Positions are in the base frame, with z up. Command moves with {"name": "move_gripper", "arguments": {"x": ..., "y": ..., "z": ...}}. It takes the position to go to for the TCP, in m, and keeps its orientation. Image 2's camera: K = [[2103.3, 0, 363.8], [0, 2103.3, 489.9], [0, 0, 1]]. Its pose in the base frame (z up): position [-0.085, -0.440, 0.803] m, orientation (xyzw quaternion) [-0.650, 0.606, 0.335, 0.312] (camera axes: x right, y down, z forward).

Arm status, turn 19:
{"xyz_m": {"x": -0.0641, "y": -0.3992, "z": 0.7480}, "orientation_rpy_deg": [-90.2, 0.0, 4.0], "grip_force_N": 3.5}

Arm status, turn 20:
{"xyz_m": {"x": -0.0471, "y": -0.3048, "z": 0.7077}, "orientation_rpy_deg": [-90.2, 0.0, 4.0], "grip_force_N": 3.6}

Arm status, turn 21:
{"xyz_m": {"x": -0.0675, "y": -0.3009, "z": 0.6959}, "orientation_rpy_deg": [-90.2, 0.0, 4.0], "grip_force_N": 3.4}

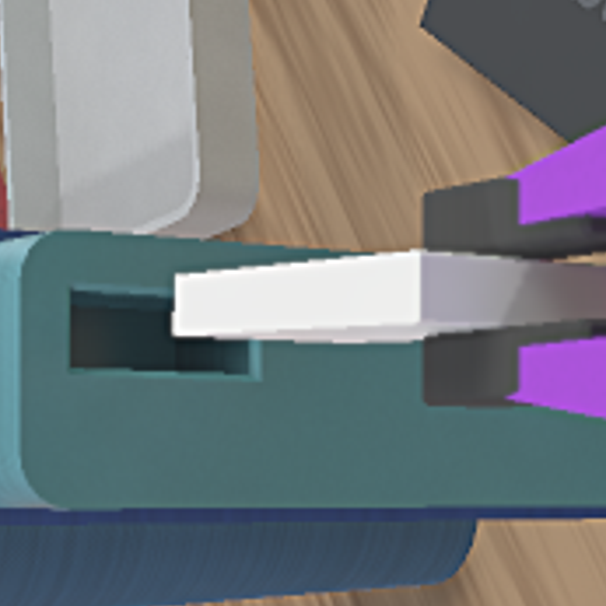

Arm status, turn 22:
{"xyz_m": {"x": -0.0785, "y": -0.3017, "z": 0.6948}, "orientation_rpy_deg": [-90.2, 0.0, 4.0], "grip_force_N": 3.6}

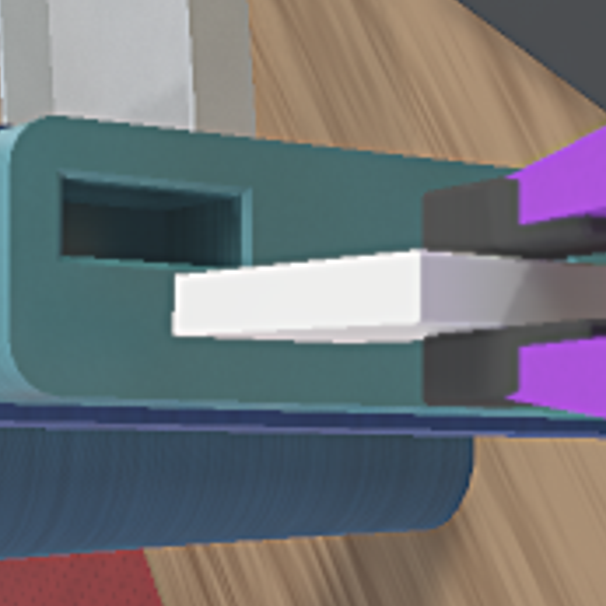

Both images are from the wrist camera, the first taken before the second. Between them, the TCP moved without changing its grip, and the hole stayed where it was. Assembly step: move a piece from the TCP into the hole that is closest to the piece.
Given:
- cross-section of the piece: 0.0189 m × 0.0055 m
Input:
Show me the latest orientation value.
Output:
[-90.2, 0.0, 4.0]

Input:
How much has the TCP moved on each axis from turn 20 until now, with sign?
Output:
{"x": -0.0314, "y": 0.0031, "z": -0.0129}

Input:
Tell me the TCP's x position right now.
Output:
-0.0785 m
